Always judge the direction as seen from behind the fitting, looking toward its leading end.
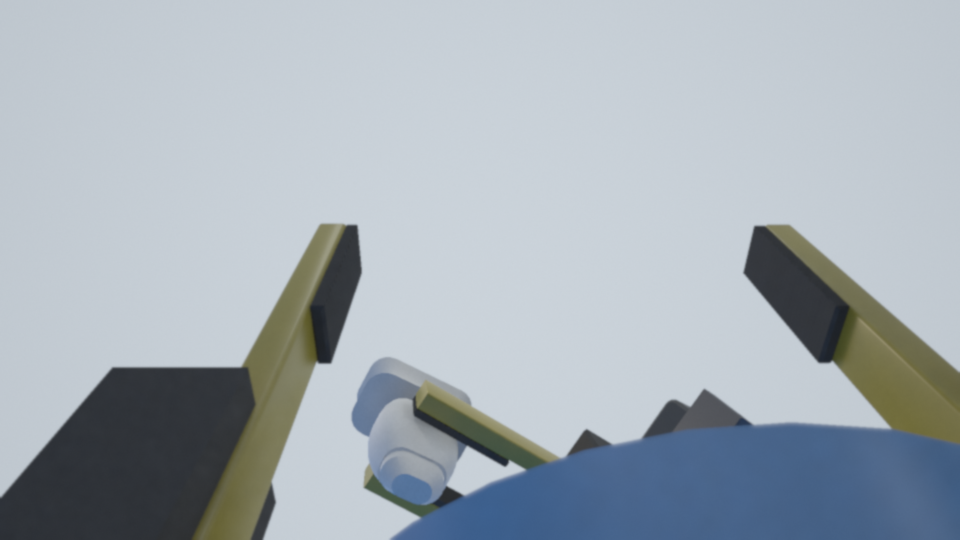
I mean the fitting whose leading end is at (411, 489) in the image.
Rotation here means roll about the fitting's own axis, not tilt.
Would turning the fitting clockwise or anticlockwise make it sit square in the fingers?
Anticlockwise
